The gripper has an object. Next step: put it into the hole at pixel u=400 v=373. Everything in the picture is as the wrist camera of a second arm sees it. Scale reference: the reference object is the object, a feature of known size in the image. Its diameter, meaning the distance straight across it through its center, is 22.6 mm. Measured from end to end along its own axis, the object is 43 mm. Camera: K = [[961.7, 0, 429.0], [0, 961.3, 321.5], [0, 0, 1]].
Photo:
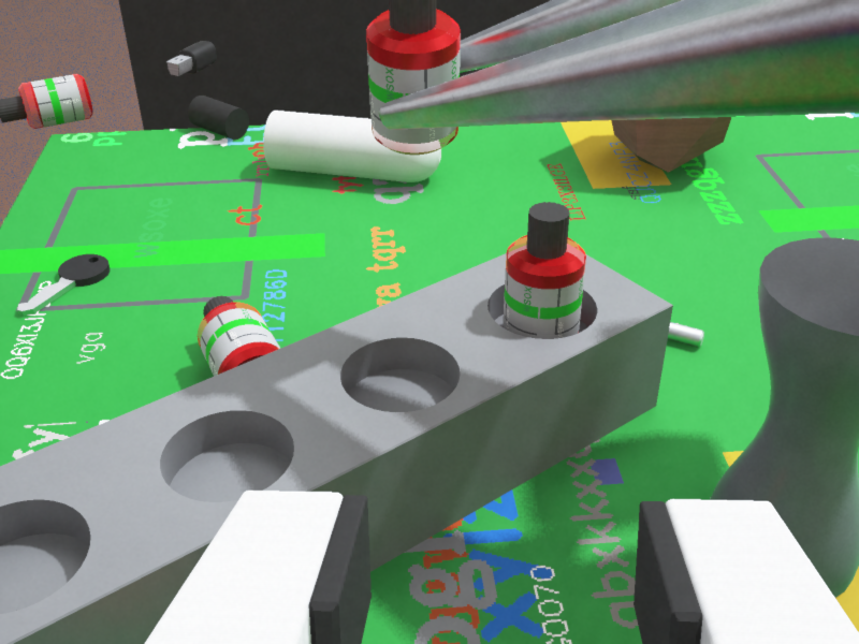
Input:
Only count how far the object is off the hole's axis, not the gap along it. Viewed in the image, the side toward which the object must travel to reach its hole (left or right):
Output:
Left
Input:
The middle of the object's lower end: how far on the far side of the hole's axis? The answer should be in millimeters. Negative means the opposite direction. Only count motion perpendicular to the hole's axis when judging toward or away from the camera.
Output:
30.4
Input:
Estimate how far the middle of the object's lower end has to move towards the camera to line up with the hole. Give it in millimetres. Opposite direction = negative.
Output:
30.4
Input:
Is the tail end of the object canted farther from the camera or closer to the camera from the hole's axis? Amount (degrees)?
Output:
closer, 8.0°
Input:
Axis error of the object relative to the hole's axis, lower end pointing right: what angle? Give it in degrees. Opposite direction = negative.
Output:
0.1
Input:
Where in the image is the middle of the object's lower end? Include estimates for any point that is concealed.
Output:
(415,135)
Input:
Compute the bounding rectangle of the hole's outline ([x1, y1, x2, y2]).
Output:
[340, 337, 459, 412]
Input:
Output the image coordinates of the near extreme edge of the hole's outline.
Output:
(400,412)
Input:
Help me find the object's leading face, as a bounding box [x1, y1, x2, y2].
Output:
[379, 116, 450, 155]
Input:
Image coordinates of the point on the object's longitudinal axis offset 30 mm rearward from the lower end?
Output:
(413,28)
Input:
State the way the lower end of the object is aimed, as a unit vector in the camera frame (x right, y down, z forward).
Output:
[0.01, 0.73, 0.69]
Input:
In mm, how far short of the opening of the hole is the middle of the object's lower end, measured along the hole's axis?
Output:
55.3 mm
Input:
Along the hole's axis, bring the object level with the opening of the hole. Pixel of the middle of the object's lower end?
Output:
(418,308)
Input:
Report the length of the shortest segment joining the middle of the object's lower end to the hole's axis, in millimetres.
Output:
30.9 mm
